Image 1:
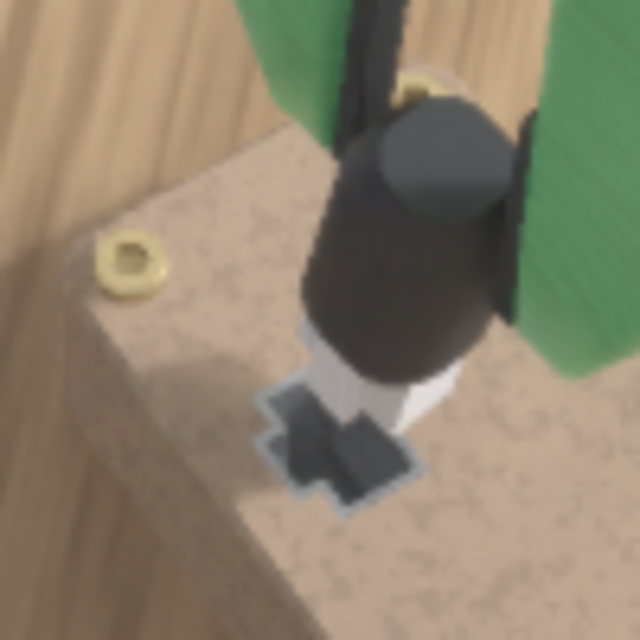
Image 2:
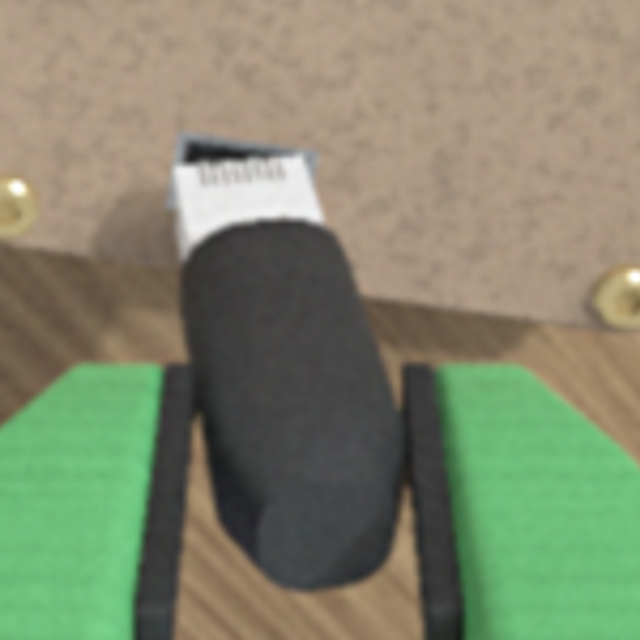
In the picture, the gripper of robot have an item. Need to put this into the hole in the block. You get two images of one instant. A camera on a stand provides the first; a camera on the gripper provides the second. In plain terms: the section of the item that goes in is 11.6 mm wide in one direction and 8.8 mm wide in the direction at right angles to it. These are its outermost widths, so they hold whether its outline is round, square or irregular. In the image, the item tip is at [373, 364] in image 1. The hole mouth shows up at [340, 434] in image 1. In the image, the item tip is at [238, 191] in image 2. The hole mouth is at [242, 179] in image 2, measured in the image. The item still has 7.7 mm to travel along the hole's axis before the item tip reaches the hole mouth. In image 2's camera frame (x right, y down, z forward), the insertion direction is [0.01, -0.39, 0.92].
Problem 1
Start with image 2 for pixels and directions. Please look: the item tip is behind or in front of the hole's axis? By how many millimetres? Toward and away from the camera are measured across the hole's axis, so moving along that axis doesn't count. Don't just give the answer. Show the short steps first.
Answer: Image 2: tip at [238, 191], hole at [242, 179]
Image 1: tip at [373, 364], hole at [340, 434]
Let g be the gap along the axis, d the offset away from image 2's camera, and s the offset to the right in image 2
s ≈ -0.3 mm
In image 2 it looks 1.1 mm out along the axis: 0.51 g + 0.86 d = 1.1
In image 1 it looks 5.8 mm out along the axis: 0.48 g - 0.57 d - 0.67 s = 5.8
Solving: g = 7.7 mm, d = -3.3 mm
=> in front, 3.3 mm
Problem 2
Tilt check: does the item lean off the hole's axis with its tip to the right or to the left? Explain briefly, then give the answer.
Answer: Tip at [238, 191]
30 mm back along its center line: [292, 402]
If it were straight, that would be at [221, 397]
The difference has a component of 71.2 px to the right
At about 13.24 px/mm, that's 71.2 / 13.24 = 5.4 mm
Its tail end leans asin(5.4 / 30) = 10° that way, so its tip points to the left
=> left
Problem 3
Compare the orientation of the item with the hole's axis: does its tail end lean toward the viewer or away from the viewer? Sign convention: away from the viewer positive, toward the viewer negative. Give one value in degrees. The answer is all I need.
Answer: +1
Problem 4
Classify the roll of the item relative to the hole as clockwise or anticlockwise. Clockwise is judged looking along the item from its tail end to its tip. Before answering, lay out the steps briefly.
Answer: Across its tip, its midline runs from [175, 197] to [301, 185]
Matched to the hole, that would run from [175, 188] to [300, 194]
So it's rolled about 9° anticlockwise
=> anticlockwise
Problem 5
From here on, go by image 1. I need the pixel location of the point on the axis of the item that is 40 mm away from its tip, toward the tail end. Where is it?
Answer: [440, 180]
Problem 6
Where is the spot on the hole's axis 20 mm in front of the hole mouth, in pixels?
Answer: [346, 313]
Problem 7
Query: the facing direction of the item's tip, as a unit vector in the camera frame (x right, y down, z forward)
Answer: [-0.14, 0.38, 0.91]
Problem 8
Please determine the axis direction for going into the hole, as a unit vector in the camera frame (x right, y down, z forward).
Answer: [-0.04, 0.51, 0.86]
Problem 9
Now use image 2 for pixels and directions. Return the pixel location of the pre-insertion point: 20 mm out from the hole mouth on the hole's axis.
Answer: [233, 299]
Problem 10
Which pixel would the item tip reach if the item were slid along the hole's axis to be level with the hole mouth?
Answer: [242, 149]
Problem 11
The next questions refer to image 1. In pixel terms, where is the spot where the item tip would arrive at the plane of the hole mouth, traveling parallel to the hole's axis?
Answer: [370, 410]
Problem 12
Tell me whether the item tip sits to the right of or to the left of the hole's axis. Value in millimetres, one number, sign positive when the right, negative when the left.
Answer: +2.3
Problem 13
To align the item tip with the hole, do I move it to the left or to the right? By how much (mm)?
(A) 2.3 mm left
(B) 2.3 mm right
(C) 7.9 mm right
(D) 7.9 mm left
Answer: A
